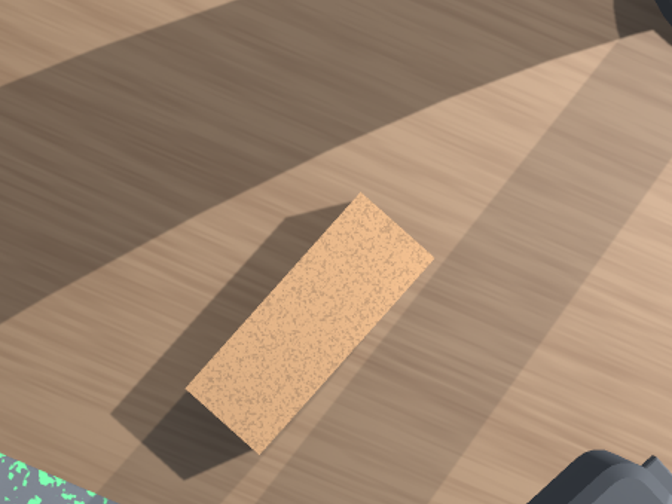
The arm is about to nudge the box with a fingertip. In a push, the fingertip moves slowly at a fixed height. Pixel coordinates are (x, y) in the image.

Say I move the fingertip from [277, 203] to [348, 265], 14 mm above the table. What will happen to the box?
It slides, and turns clockwise by about 20° (seen from above).
